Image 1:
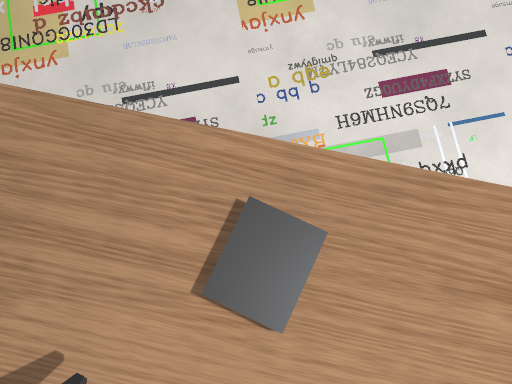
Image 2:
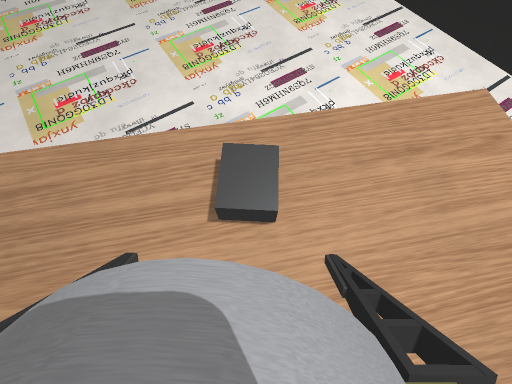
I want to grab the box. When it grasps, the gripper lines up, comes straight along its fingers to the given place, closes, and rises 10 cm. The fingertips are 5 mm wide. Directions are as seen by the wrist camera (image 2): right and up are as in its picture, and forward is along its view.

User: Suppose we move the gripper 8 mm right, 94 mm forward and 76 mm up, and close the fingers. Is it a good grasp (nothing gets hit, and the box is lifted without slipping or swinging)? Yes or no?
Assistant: No

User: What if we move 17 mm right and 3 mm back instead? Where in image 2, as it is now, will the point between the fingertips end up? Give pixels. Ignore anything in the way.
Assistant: (269, 259)

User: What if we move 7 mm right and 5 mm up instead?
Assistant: (246, 246)
